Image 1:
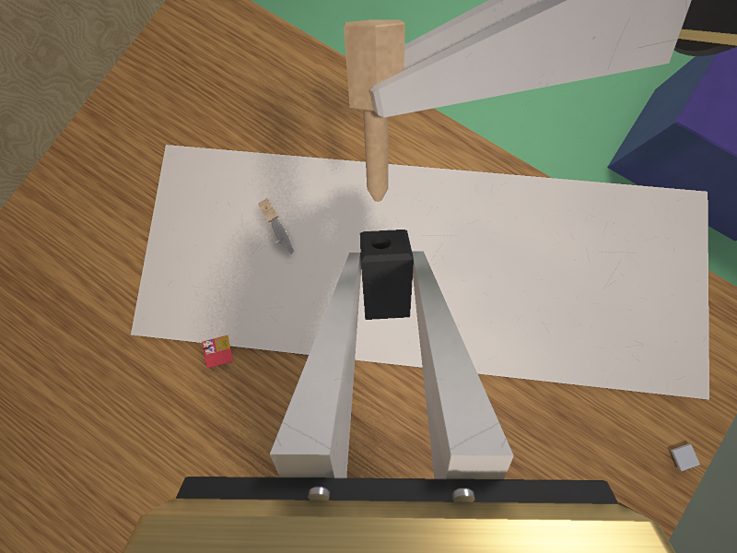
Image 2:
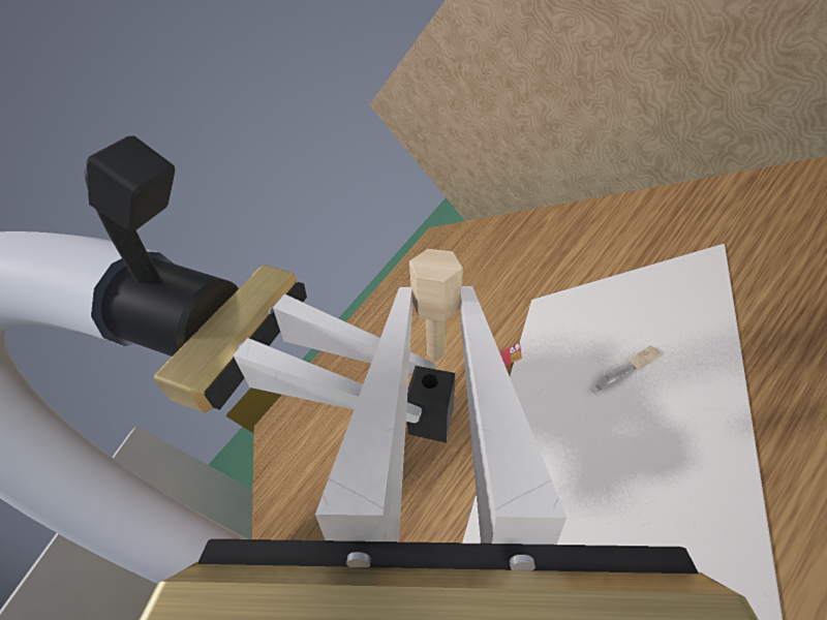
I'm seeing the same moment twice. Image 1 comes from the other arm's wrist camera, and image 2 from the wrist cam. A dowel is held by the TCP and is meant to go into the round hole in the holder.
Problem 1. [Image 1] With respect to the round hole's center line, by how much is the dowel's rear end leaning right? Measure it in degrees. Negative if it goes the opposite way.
0
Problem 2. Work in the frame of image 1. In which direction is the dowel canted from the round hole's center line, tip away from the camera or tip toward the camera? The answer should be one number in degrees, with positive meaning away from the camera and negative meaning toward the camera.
0
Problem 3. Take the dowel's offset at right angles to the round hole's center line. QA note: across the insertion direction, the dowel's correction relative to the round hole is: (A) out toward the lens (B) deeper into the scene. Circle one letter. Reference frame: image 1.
A
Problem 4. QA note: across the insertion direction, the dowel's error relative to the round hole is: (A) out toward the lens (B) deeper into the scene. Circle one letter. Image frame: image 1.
B
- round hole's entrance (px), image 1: x=381, y=243
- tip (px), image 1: x=378, y=199
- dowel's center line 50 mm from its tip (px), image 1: x=375, y=87
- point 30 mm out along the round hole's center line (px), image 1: x=380, y=192
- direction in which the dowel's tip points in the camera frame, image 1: [0.03, 0.74, 0.67]
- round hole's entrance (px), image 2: x=430, y=381
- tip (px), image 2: x=436, y=358
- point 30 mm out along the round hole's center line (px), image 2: x=429, y=352
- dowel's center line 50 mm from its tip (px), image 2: x=435, y=297
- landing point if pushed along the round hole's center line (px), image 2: x=436, y=381
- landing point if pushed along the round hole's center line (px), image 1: x=378, y=238
